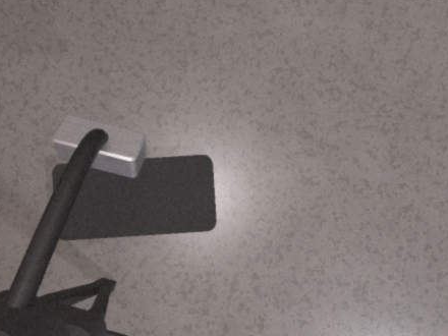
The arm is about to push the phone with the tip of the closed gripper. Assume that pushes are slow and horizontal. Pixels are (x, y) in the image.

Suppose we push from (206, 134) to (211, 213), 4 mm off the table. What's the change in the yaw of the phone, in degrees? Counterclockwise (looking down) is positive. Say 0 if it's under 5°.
-30
